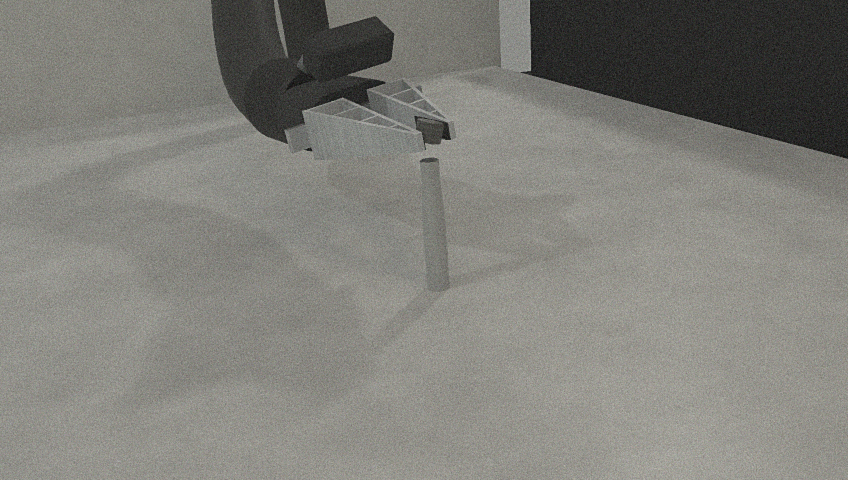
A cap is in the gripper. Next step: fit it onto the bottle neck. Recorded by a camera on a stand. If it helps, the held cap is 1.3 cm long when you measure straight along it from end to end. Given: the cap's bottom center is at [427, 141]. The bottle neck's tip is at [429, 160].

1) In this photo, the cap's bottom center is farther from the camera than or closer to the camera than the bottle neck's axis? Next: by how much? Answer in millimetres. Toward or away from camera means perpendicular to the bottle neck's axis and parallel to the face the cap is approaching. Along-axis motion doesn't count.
Hard to tell from this view: somewhere between 1.0 mm closer and 9.0 mm farther. A closer look or another angle would help.
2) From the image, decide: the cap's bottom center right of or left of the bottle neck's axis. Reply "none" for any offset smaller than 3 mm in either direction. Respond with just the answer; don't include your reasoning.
none
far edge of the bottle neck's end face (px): [429, 157]
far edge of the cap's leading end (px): [426, 139]
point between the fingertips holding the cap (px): [436, 136]
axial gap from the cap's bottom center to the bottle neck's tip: 11.5 mm
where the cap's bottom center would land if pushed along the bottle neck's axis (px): [428, 159]
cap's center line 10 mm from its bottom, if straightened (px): [426, 125]
